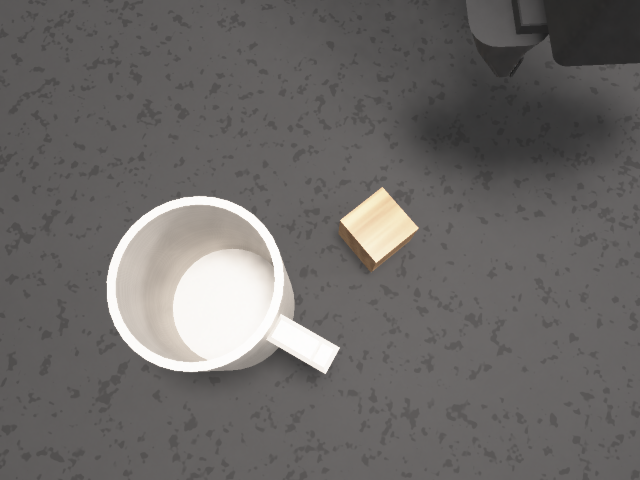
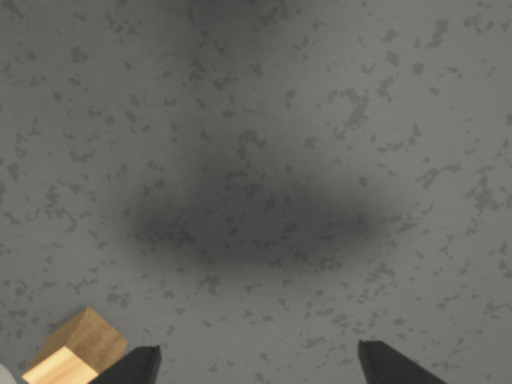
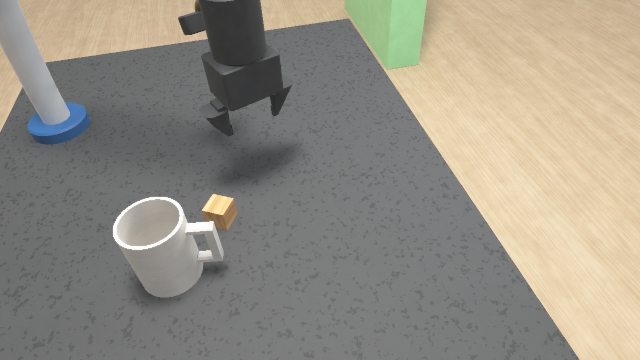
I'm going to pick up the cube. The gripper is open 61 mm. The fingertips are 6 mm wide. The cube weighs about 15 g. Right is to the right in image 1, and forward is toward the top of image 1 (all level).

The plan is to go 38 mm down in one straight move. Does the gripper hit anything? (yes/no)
no
